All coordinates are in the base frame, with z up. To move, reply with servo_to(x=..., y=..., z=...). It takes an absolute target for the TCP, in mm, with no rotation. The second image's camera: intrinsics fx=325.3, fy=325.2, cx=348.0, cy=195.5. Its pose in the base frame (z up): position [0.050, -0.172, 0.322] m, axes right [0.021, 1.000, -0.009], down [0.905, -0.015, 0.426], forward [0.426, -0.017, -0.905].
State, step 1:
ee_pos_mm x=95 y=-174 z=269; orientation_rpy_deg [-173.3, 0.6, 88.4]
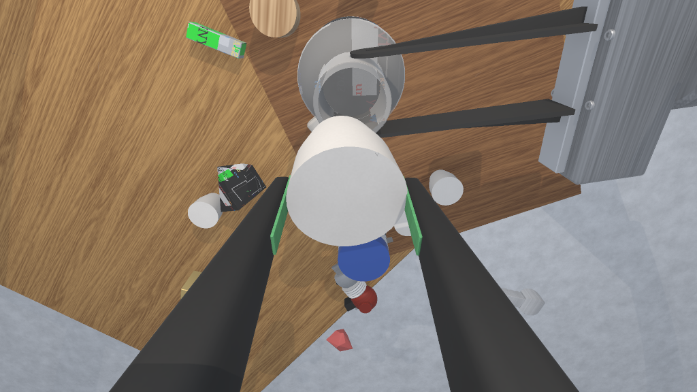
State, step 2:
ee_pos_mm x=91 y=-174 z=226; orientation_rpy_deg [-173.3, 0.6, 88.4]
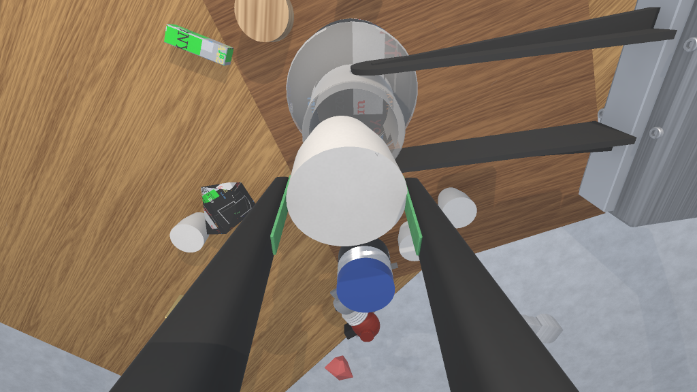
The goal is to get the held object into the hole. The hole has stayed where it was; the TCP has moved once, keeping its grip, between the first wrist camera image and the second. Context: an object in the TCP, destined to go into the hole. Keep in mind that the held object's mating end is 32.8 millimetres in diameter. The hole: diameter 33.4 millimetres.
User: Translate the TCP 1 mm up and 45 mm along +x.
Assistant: servo_to(x=136, y=-174, z=227)
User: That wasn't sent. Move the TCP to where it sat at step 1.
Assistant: servo_to(x=95, y=-174, z=269)
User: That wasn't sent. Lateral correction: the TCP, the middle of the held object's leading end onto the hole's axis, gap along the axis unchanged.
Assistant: servo_to(x=87, y=-169, z=226)
